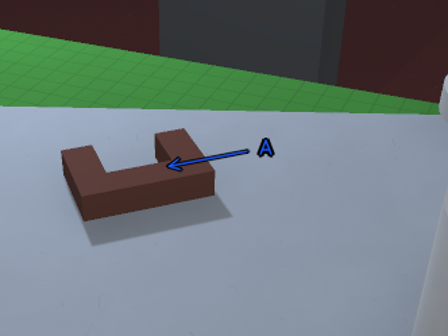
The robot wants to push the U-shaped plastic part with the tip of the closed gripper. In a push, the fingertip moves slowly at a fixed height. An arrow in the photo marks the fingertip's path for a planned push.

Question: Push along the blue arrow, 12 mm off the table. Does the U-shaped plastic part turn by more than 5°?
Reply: No.
